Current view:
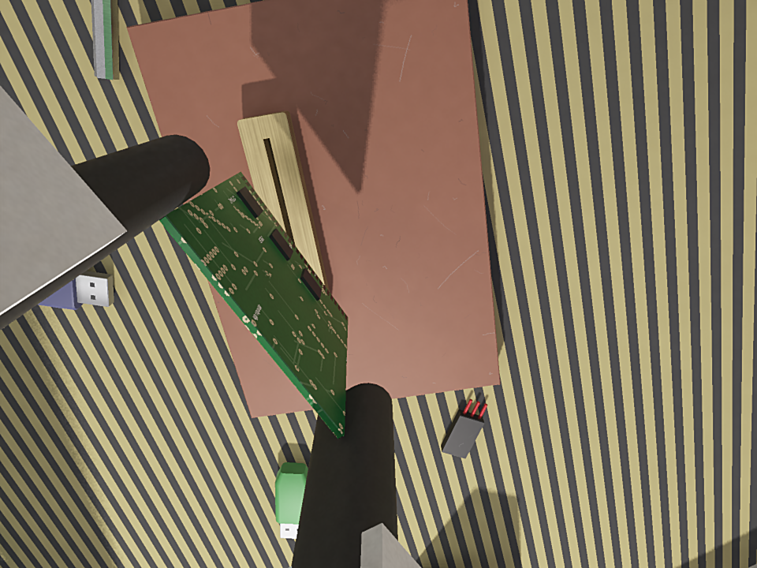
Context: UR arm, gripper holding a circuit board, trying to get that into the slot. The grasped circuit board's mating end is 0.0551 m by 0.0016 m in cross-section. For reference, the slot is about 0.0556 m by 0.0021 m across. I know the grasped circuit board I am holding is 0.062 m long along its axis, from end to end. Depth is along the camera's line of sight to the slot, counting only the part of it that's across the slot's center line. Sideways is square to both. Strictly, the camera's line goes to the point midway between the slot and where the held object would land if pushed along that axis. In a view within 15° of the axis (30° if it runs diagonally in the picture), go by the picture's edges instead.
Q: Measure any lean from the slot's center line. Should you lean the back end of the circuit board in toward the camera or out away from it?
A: away
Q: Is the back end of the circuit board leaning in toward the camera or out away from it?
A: toward
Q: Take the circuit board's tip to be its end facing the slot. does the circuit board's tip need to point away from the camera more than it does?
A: no
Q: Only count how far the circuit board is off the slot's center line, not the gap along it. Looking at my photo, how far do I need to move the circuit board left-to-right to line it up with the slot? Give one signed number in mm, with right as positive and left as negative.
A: -6 mm
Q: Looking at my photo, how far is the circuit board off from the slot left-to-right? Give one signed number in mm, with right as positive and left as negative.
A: +6 mm
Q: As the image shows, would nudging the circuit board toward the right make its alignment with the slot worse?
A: Yes
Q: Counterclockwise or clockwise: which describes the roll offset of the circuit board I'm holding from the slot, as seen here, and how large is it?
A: Counterclockwise, 23.5°.
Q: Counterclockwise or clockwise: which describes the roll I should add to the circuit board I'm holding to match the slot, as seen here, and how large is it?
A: Clockwise, 23.5°.
